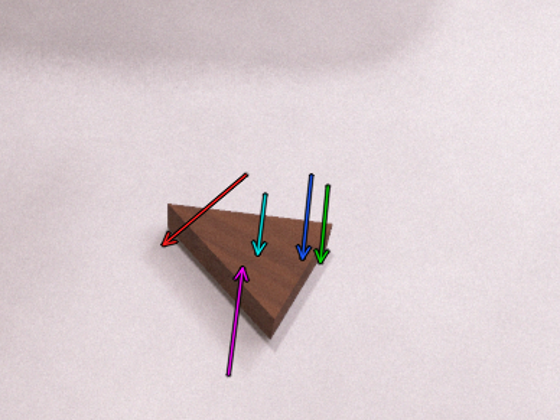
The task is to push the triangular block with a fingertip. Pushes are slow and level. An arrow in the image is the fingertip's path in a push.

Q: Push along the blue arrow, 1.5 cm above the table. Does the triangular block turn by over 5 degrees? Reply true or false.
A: true
